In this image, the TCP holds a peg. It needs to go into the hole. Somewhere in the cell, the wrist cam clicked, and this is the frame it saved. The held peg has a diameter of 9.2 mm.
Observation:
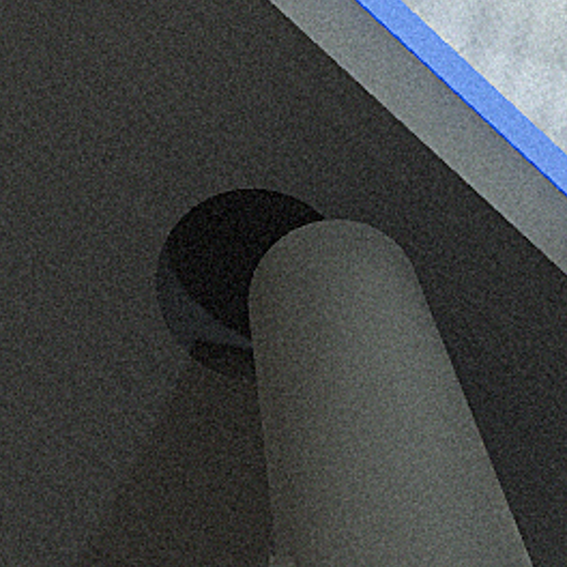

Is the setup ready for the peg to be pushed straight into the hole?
Not yet. Swing the peg's back end 10 deg to the left, pivoting on its leading end. Move the peg 4.1 mm to the left and 1.7 mm away from the viewer. Then slide it straight in.
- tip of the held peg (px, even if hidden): (331, 292)
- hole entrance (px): (254, 286)
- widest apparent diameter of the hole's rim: 199 px
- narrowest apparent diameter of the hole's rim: 190 px
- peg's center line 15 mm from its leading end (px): (360, 404)
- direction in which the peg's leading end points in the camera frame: [-0.03, -0.35, 0.93]
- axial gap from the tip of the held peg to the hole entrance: 2.0 mm
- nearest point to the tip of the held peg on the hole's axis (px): (250, 295)
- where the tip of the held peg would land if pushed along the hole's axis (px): (334, 283)
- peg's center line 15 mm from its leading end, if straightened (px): (308, 377)
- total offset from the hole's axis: 4.5 mm
